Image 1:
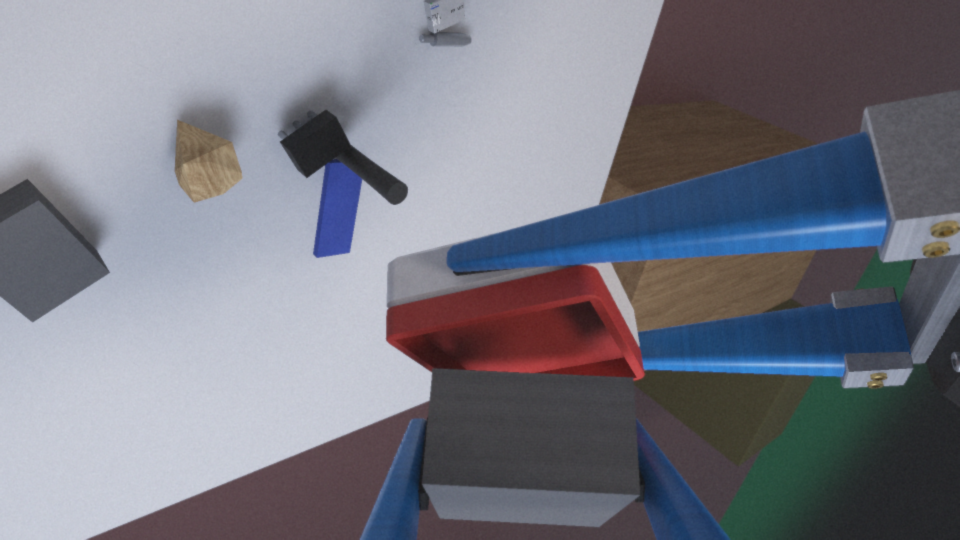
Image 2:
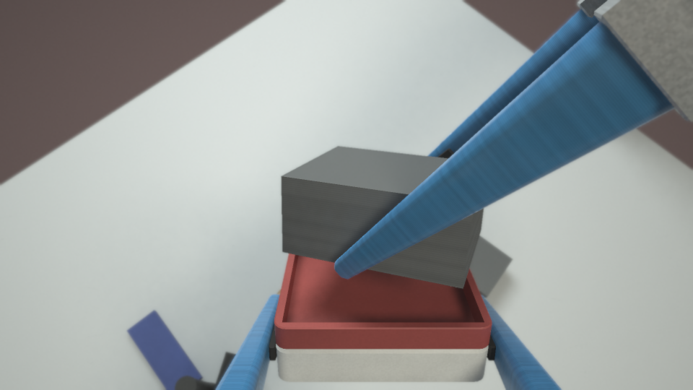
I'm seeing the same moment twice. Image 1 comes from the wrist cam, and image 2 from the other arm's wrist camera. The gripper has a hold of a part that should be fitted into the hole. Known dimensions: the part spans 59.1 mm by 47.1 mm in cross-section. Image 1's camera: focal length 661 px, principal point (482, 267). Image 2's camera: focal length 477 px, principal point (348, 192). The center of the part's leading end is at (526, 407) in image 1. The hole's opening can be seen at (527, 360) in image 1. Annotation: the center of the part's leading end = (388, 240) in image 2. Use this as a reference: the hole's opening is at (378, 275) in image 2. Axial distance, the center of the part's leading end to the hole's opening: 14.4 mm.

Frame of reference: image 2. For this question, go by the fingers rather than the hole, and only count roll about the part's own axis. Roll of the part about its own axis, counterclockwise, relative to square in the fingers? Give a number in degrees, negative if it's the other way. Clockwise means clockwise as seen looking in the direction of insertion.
0

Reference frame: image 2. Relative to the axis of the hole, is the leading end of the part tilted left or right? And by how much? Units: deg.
1° left

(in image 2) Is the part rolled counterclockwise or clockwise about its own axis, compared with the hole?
Clockwise

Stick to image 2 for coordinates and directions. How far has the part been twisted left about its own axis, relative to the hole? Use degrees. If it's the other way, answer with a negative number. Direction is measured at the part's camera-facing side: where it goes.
21

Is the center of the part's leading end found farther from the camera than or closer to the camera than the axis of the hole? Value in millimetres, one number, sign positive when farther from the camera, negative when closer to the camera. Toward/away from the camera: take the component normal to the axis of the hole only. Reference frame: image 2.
0.8

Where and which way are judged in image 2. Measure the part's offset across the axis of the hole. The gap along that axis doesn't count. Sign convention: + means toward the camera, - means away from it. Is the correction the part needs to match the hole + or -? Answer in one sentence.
The correction is +.

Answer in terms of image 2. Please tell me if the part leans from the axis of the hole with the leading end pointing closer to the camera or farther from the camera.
Closer

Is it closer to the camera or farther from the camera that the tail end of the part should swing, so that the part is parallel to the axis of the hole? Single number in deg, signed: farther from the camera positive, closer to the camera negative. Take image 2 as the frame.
-6
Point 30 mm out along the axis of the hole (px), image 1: (536, 467)
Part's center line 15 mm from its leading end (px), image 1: (524, 463)
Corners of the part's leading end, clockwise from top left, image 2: (282, 252), (336, 207), (481, 230), (463, 288)
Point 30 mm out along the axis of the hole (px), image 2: (380, 201)
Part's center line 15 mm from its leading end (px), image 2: (390, 200)
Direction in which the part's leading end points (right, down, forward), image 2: [-0.03, 0.95, 0.32]
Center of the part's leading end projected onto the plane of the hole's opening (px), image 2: (386, 274)
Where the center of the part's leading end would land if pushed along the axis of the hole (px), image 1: (522, 357)

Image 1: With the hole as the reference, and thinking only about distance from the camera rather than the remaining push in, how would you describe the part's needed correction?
Further from the camera

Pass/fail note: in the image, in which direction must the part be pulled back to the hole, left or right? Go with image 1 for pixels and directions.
Right

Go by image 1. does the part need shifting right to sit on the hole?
yes

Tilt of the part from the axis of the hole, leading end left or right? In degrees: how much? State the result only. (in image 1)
6° right

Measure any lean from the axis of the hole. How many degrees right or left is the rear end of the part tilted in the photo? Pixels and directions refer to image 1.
6° left.
